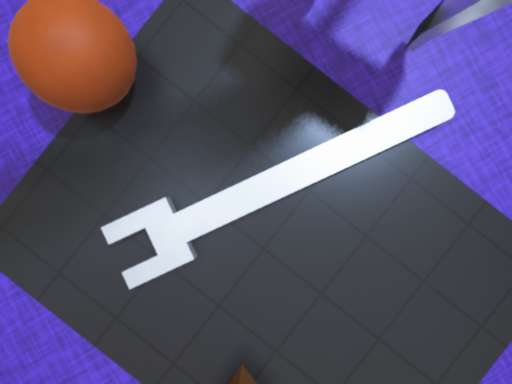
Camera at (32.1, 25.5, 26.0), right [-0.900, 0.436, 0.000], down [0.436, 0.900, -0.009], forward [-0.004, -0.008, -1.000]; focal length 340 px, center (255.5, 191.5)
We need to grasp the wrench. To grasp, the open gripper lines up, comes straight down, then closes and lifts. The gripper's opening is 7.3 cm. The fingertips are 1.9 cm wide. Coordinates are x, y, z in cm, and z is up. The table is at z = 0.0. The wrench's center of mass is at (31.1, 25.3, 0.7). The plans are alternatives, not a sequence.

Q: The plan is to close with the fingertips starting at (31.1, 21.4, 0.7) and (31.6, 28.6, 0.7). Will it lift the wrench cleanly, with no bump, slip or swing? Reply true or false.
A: true

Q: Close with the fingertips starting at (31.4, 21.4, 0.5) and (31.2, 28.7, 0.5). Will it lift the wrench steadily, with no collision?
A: Yes.

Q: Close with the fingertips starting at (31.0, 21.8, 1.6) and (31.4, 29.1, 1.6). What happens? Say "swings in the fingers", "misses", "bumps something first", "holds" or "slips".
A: misses

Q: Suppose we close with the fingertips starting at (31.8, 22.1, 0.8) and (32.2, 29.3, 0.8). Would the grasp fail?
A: No.

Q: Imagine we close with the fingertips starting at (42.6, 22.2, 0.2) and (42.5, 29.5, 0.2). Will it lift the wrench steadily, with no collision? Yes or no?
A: No

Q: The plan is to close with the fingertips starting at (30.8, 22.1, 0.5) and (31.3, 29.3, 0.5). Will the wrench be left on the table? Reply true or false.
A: false

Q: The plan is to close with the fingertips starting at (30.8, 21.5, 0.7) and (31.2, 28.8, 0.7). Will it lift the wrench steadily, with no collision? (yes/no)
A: yes

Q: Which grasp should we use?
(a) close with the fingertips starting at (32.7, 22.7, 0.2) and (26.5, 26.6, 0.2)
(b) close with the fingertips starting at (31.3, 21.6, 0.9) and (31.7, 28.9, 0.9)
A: (b)
